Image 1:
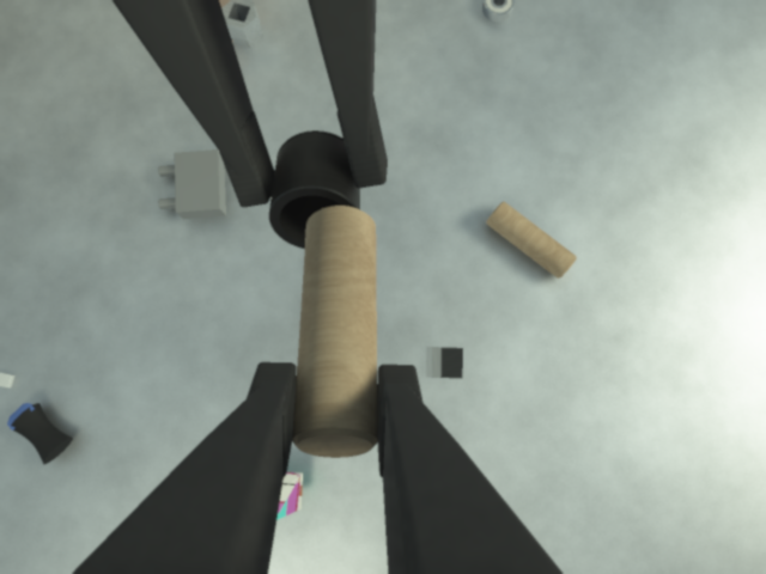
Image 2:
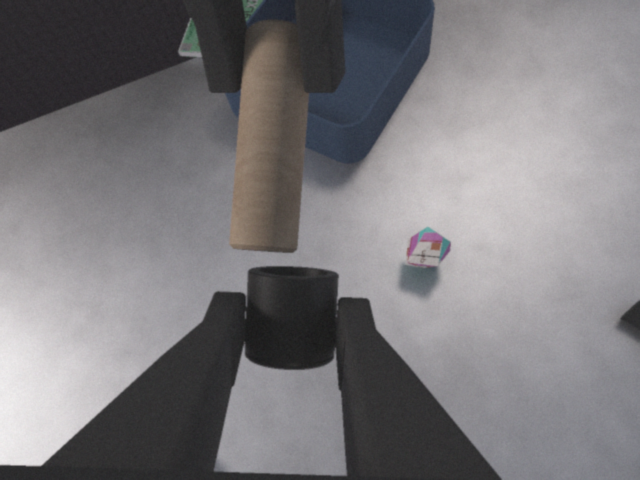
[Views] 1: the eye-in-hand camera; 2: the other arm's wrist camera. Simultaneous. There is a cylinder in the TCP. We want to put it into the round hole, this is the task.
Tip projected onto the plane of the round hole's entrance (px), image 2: (262,271)
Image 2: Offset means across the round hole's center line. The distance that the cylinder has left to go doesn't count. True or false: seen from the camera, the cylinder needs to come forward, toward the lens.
False
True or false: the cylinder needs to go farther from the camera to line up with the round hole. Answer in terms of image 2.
True
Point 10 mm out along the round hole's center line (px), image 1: (312,246)
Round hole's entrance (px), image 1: (314,221)
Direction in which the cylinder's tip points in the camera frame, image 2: [-0.07, 1.00, -0.04]
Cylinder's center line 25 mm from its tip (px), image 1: (339,300)
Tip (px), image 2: (263,250)
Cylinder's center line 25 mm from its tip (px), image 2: (269,165)
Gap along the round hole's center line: 5.9 mm
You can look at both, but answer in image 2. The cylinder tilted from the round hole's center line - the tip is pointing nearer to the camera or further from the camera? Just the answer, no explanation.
Nearer
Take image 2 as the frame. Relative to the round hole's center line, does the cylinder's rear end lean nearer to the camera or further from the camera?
Further
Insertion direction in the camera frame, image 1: [-0.02, -0.79, 0.61]
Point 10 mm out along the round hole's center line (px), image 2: (295,237)
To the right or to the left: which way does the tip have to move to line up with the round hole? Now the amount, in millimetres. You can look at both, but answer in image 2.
9.1 mm right
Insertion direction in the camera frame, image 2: [-0.05, 1.00, 0.07]
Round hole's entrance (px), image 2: (293,271)
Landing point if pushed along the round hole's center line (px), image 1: (341,210)
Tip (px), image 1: (341,225)
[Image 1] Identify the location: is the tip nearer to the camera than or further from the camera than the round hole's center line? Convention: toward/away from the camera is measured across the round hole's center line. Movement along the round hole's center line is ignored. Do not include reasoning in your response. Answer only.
Nearer
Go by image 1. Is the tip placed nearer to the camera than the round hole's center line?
Yes
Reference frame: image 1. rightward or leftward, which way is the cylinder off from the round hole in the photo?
rightward
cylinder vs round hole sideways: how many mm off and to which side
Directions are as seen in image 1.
7.8 mm, right
